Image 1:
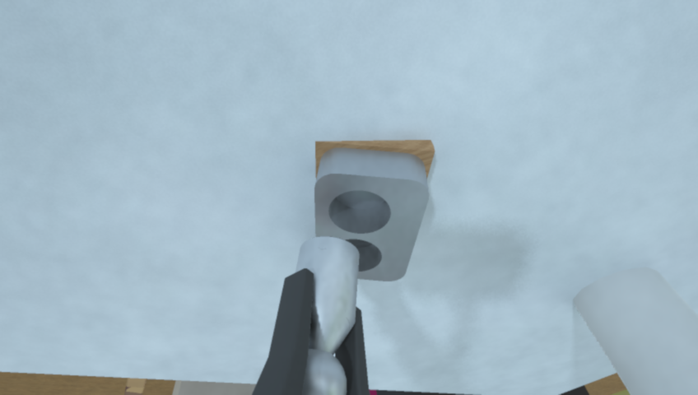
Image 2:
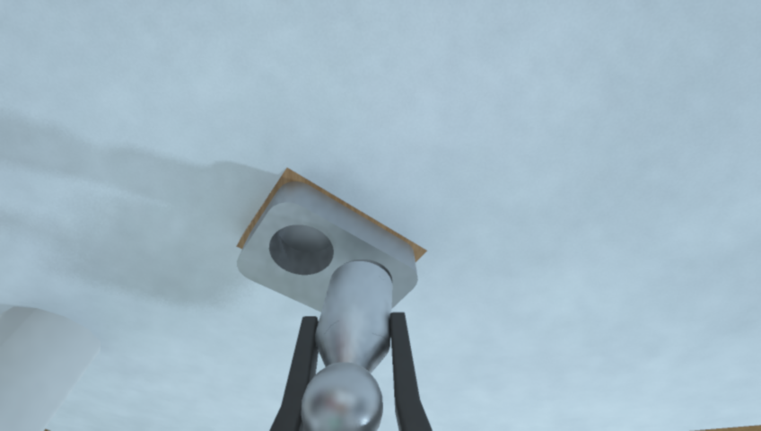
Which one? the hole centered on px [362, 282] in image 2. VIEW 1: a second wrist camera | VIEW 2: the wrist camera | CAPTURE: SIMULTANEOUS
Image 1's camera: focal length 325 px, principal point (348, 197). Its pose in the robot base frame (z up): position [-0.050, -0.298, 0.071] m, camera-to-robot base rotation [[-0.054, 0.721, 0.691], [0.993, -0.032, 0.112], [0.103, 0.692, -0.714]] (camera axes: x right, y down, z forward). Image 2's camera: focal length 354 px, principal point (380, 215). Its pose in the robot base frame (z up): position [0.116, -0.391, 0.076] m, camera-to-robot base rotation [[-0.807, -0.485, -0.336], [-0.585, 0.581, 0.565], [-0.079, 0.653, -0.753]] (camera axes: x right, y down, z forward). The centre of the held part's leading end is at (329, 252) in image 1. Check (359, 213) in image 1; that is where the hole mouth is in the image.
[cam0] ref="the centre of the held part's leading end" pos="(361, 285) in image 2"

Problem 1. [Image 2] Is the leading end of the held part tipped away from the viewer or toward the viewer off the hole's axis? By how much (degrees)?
away, 3°
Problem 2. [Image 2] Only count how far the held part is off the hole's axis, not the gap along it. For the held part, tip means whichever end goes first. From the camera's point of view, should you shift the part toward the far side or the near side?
The far side
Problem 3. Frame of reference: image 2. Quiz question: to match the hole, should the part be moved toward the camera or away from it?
Away from it
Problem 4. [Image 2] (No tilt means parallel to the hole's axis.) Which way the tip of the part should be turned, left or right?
It should be turned to the left.
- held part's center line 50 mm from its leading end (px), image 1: (311, 388)
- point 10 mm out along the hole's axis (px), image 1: (358, 230)
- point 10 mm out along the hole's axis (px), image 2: (362, 298)
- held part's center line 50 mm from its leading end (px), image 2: (342, 407)
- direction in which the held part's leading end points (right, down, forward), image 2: [0.05, -0.49, 0.87]
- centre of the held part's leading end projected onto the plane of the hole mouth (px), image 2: (362, 259)
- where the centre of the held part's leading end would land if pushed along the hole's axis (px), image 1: (333, 223)
